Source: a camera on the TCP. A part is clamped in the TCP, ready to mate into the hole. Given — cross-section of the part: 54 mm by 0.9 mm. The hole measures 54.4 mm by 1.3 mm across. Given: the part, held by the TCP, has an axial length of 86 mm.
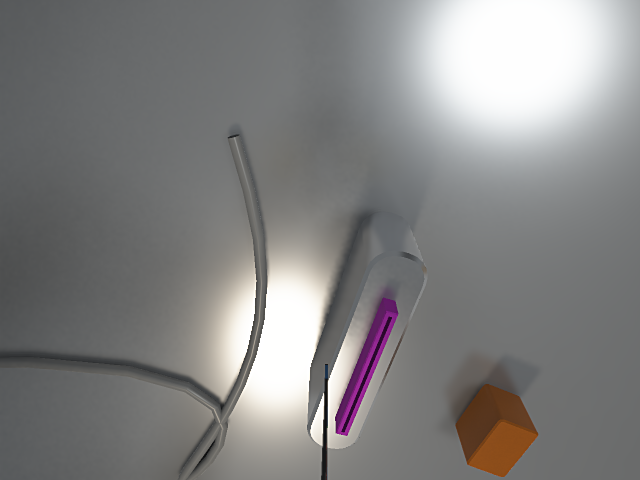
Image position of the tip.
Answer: (326, 444)

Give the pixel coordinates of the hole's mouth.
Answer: (365, 377)

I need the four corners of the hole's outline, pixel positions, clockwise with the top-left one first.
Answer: (387, 318), (391, 319), (345, 430), (341, 430)

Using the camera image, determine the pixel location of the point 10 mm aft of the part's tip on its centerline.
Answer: (325, 464)

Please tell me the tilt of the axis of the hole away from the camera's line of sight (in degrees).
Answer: 39°

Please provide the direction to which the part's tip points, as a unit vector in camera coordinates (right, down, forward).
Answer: [0.03, -0.20, 0.98]

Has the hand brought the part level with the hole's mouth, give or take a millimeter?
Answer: No

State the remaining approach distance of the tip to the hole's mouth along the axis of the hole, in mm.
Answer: 31.5 mm

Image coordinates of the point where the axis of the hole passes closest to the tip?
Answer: (372, 442)

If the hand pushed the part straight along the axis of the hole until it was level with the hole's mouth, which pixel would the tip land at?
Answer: (326, 379)

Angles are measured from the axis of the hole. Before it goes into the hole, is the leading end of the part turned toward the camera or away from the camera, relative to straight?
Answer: away

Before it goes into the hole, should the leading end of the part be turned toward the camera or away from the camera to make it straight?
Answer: toward

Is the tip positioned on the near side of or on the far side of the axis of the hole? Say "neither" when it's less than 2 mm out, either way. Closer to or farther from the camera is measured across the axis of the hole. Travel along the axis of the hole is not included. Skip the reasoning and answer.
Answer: neither

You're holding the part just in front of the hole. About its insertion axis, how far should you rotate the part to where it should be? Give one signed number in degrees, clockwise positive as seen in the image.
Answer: +17°
